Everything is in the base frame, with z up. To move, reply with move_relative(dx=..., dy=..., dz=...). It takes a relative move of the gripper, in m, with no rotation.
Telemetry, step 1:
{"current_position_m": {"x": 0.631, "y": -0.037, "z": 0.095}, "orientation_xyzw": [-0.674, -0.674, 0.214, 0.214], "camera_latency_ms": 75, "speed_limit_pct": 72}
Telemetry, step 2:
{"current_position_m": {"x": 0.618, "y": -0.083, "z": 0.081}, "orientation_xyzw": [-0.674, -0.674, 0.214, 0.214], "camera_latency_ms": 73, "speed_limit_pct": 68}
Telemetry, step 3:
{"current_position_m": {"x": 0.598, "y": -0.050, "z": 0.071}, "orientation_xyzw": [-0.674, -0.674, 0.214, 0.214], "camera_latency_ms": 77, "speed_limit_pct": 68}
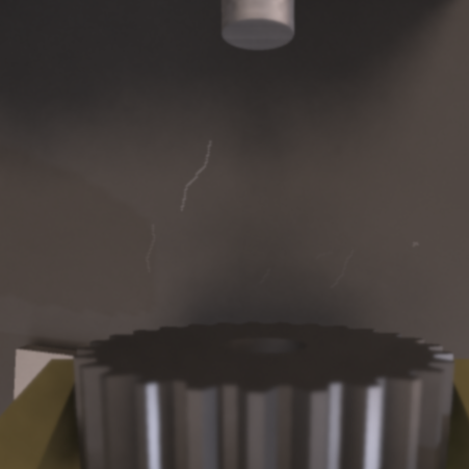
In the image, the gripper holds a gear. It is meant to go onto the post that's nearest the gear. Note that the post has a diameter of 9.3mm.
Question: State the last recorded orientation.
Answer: [-0.674, -0.674, 0.214, 0.214]
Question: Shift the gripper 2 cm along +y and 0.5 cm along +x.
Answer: move_relative(dx=0.005, dy=0.020, dz=0.000)
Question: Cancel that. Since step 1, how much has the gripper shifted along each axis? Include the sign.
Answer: {"x": -0.033, "y": -0.013, "z": -0.024}
